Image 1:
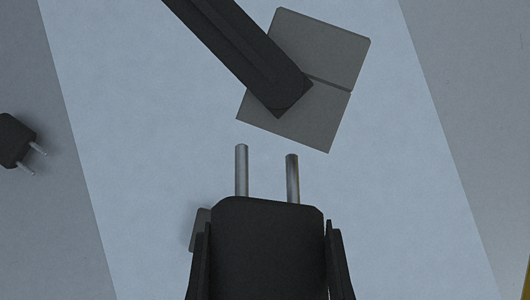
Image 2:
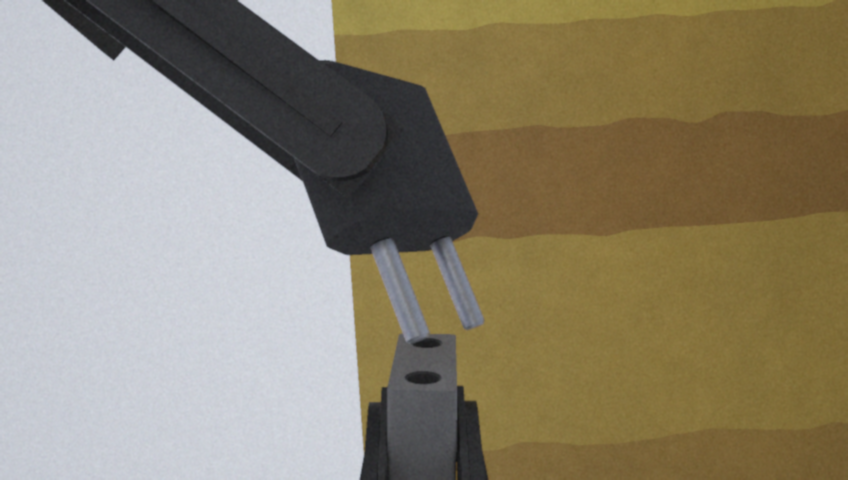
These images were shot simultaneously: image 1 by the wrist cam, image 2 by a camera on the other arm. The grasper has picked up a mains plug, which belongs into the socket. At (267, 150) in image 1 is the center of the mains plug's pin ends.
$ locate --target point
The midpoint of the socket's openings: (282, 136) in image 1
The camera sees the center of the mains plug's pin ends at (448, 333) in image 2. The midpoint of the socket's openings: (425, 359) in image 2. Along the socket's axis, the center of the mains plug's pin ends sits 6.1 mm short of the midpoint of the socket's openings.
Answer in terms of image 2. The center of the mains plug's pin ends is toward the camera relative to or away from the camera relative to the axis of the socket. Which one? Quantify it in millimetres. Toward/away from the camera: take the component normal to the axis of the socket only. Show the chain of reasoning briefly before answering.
Image 2: leading end at (448, 333), socket at (425, 359)
Image 1: leading end at (267, 150), socket at (282, 136)
Let g be the gap along the axis, d the offset away from image 2's camera, and s the offset to the right in image 2
s ≈ 4.3 mm
In image 2 it looks 4.6 mm out along the axis: 0.94 g + 0.33 d - 0.01 s = 4.6
In image 1 it looks -2.9 mm across the axis (right is positive): 1.0 d + 0.06 s = -2.9
Solving: g = 6.0 mm, d = -3.2 mm
Answer: Toward, 3.2 mm

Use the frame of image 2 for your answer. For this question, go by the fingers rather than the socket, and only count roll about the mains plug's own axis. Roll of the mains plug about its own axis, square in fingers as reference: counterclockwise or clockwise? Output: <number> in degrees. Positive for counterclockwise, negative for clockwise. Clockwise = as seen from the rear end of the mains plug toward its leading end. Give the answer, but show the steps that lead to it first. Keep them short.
Across its leading end, its midline runs from (440, 337) to (457, 329)
Square in the fingers, that would run from (438, 337) to (459, 328)
So it's rolled about 30° clockwise
Answer: -30

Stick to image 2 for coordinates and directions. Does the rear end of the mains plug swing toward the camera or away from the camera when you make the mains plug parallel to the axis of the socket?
Toward

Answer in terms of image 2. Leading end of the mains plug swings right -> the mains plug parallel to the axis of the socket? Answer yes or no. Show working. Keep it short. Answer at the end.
Leading end at (448, 333)
30 mm back along its center line: (390, 185)
If it were straight, that would be at (451, 167)
The difference has a component of 62.0 px left
At about 5.5 px/mm, that's 62.0 / 5.5 = 11.3 mm
Its rear end leans asin(11.3 / 30) = 22° that way, so its leading end points right
Answer: No

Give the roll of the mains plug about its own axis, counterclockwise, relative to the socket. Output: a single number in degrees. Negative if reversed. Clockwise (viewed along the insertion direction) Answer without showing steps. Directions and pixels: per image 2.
-30

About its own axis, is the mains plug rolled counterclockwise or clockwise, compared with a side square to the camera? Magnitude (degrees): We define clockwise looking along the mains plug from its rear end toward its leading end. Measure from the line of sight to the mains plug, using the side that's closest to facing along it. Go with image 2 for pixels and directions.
Clockwise, 33 degrees
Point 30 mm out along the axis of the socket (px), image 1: (249, 223)
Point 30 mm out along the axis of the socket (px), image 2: (426, 199)
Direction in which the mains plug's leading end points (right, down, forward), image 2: [0.36, 0.90, -0.23]
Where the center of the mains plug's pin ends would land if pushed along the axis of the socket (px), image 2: (448, 365)
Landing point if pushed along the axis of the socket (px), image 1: (273, 133)
